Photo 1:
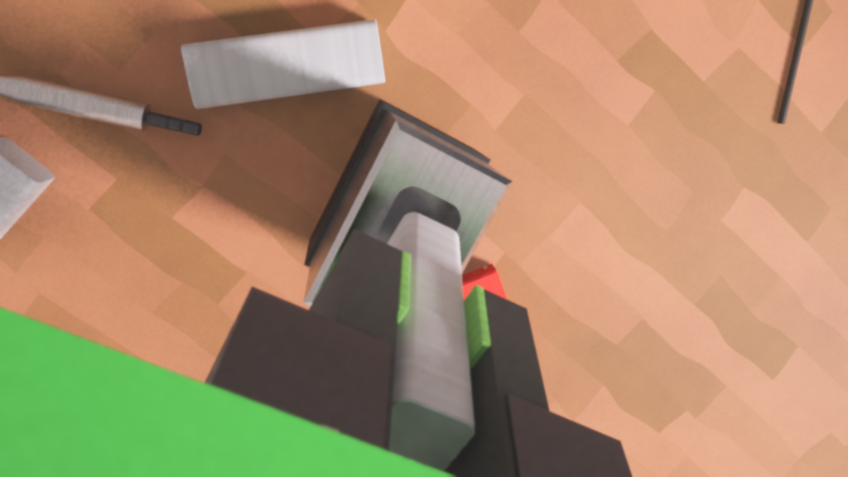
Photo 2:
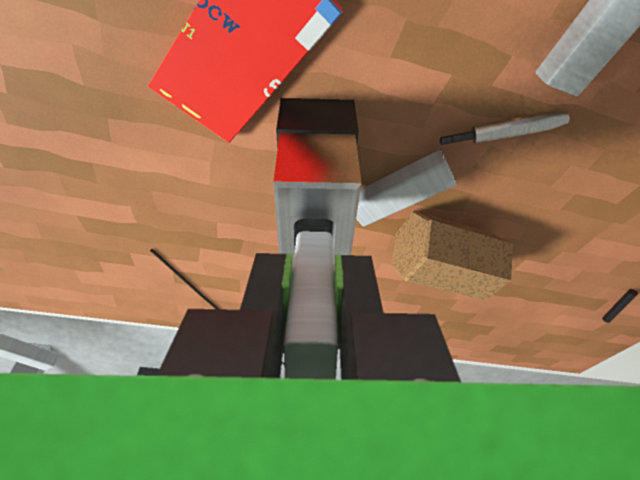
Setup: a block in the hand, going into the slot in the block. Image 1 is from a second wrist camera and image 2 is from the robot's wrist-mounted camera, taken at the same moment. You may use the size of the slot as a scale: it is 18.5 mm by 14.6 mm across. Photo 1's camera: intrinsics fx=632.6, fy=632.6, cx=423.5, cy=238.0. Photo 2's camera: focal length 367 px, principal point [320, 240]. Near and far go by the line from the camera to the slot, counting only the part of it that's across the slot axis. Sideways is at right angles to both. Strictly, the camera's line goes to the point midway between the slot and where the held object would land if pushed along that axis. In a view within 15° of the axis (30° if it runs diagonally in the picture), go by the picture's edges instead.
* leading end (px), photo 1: [416, 252]
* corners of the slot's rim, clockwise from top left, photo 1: [404, 180], [467, 211], [425, 288], [363, 259]
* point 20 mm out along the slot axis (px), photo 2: [314, 283]
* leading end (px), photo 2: [314, 251]
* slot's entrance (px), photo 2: [314, 237]
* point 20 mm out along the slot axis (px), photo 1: [427, 264]
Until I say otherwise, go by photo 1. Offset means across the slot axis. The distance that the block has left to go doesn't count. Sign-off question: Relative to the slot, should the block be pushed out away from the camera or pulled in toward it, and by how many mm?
In toward the camera, 1 mm
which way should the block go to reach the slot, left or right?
right
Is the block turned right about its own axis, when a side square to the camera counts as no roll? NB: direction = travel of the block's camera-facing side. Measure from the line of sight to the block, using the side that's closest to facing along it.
yes
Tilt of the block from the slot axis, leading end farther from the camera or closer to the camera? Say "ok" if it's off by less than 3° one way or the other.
closer
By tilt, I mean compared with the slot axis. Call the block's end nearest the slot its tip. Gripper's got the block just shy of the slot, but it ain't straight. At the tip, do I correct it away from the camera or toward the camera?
Away
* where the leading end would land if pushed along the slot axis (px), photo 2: [314, 234]
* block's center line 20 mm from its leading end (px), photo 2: [313, 288]
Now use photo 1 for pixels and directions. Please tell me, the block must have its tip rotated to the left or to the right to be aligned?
To the left.
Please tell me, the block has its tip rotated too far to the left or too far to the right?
Too far to the right.
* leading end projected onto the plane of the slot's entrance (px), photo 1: [412, 241]
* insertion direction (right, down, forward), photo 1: [-0.12, -0.26, 0.96]
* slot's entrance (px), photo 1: [415, 235]
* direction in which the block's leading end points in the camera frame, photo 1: [0.01, -0.51, 0.86]
